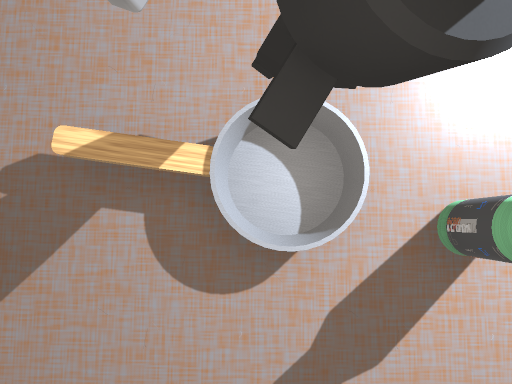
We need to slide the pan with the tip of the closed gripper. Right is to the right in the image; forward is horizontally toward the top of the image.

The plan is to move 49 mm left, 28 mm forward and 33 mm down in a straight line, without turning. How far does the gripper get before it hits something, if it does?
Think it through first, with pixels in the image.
Path of the gripper's tip: (266, 62) to (201, 45)
Height above the table: 66 mm to 33 mm
Nothing is in the way.
Answer: All the way
